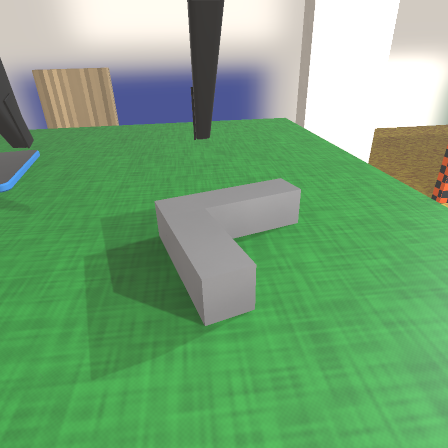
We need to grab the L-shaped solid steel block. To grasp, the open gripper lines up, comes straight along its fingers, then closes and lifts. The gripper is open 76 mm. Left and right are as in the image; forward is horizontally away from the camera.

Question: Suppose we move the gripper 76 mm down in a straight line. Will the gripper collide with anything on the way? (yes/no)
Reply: yes
